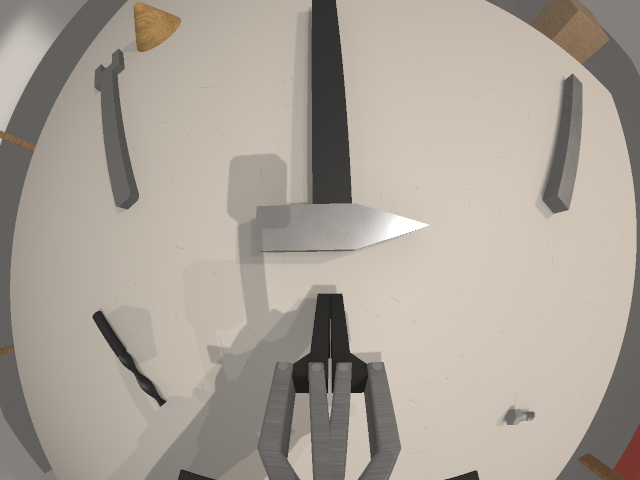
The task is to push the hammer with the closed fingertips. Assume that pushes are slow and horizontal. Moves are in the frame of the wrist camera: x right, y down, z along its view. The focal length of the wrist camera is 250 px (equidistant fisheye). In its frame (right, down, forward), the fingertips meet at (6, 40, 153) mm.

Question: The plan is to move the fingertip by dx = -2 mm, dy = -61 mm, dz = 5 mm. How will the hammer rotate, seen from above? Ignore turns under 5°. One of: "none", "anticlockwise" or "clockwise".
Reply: none

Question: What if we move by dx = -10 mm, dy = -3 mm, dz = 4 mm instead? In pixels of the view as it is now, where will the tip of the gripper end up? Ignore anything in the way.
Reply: (313, 297)

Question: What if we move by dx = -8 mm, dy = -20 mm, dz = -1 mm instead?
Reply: (316, 272)

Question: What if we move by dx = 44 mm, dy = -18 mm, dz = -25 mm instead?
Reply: (412, 280)

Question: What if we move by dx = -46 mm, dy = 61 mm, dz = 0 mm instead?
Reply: (263, 383)
